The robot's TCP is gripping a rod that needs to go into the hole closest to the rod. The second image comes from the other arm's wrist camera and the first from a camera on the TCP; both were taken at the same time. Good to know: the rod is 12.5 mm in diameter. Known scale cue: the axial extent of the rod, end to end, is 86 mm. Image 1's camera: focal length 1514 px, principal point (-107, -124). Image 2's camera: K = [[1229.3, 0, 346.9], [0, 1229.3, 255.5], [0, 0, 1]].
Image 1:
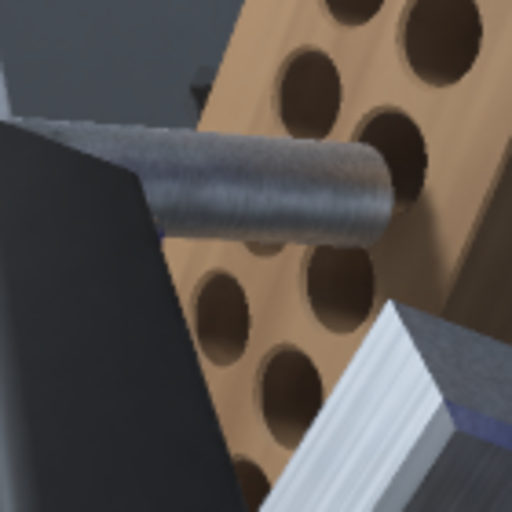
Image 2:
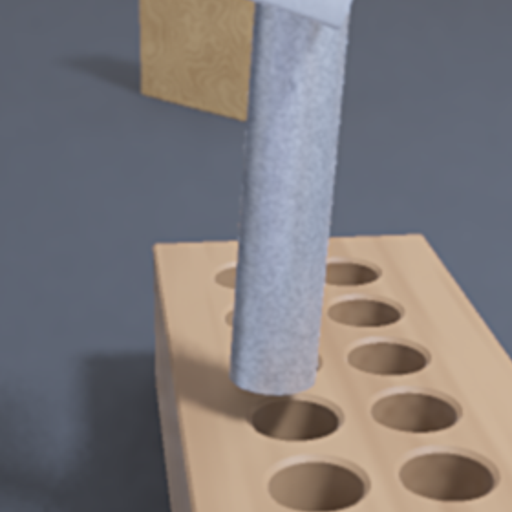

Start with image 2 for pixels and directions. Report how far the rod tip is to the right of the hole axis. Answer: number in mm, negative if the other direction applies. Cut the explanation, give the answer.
-3
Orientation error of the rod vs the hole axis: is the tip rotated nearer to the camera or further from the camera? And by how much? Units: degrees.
Nearer, 5 degrees
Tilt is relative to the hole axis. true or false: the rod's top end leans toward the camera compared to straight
false
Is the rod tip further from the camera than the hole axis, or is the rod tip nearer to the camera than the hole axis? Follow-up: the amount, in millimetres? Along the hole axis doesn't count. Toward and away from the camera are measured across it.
Further, 3 mm
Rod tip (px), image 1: (360, 194)
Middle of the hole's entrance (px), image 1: (385, 161)
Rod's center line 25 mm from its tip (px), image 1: (179, 183)
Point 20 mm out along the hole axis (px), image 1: (256, 144)
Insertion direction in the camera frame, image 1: [0.90, 0.17, 0.40]
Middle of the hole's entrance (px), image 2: (295, 416)
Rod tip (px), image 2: (272, 377)
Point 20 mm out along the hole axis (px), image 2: (298, 287)
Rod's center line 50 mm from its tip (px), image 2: (300, 25)
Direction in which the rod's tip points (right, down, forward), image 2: [-0.09, 0.96, 0.28]
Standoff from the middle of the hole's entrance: 5 mm
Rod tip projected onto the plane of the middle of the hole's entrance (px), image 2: (271, 405)
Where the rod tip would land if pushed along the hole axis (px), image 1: (389, 198)
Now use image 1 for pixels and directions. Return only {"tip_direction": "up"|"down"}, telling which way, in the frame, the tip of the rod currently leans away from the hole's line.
{"tip_direction": "up"}
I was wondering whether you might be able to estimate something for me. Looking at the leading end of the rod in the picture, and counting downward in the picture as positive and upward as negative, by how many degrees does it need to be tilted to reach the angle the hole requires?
+3°
